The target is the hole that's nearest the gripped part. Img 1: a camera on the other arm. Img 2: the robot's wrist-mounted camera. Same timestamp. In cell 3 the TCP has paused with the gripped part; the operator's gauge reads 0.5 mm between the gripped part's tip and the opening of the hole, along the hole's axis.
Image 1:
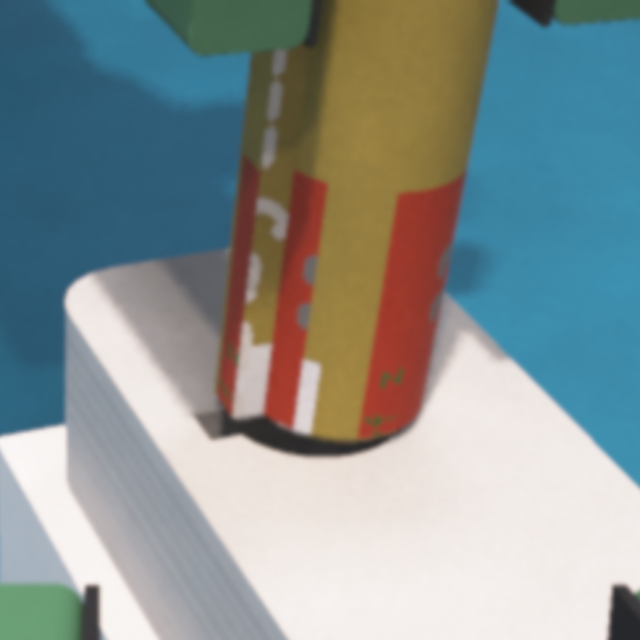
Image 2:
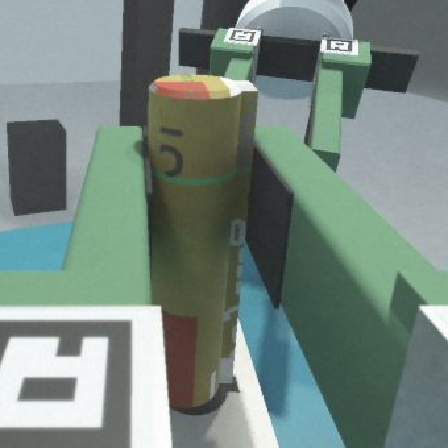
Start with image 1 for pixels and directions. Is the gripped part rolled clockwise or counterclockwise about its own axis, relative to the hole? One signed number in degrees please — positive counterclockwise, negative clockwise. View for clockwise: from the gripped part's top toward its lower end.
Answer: 0
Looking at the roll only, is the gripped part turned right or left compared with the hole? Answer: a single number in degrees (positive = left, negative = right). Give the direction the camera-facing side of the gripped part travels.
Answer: 0
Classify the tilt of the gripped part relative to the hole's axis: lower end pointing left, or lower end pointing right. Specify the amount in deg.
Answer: 2° left
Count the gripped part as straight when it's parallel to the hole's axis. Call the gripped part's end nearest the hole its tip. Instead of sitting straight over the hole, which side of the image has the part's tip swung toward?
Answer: Left
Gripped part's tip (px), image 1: (331, 398)
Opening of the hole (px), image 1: (312, 404)
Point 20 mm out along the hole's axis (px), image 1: (330, 235)
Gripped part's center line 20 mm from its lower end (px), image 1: (357, 227)
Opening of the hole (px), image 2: (189, 381)
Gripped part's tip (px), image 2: (182, 379)
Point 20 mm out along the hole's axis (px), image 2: (196, 320)
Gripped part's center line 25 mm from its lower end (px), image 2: (185, 301)
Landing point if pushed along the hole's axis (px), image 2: (181, 380)
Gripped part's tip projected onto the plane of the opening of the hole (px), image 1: (331, 402)
